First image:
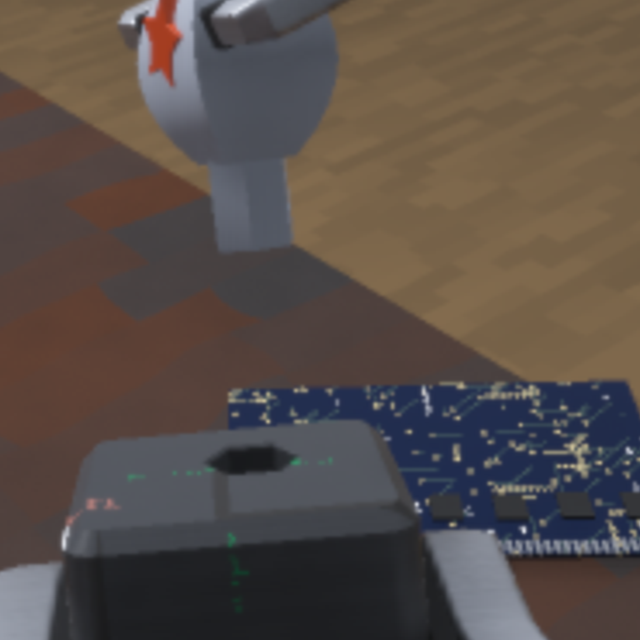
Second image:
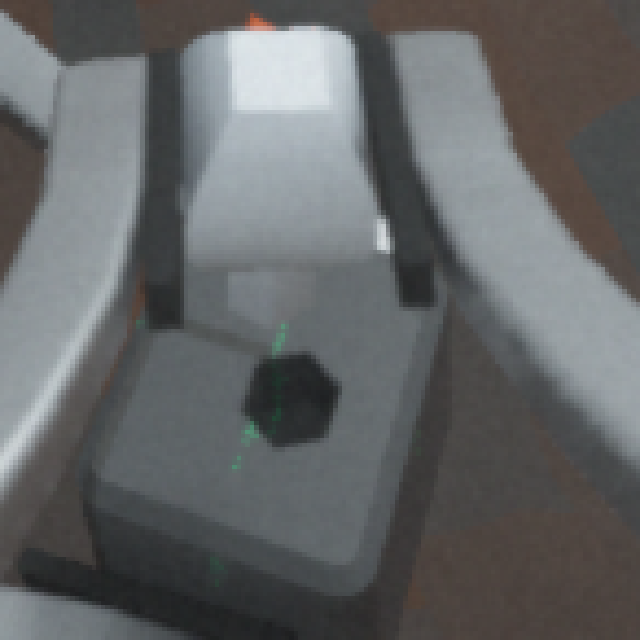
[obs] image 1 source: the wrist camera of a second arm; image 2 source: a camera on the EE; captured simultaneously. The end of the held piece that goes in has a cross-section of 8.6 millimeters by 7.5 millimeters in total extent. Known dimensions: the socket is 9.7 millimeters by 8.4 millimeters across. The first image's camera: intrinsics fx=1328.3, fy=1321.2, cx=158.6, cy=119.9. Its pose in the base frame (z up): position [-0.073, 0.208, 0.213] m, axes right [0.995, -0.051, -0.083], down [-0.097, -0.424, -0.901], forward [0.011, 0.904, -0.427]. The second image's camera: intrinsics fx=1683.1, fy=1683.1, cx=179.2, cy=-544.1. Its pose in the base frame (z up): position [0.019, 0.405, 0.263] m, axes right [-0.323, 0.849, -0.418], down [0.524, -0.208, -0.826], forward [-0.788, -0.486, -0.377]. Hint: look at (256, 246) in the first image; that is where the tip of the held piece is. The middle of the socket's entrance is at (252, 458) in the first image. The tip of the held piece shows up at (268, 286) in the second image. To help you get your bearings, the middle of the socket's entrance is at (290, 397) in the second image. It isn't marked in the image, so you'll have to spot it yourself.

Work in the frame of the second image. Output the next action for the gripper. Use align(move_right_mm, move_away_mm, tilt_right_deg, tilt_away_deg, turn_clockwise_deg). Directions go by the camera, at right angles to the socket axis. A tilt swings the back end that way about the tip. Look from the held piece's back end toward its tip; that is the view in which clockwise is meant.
align(1.0, 2.2, -5, 1, 23)
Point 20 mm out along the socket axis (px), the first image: (234, 268)
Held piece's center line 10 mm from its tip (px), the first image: (245, 149)
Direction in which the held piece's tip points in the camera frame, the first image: [0.12, 0.99, -0.01]
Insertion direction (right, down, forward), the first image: [0.10, 0.99, 0.08]
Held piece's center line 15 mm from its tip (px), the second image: (273, 182)
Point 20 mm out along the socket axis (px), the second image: (278, 275)
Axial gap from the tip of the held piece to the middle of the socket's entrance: 22 mm
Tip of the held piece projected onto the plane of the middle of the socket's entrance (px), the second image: (282, 421)
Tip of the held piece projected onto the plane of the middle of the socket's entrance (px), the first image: (276, 456)

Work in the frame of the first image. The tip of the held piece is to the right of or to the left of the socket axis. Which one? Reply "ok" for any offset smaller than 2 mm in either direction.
Right

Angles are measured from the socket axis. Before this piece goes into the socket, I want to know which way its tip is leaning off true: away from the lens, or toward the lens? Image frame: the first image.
Toward the lens

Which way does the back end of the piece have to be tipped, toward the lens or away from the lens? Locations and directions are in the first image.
Toward the lens
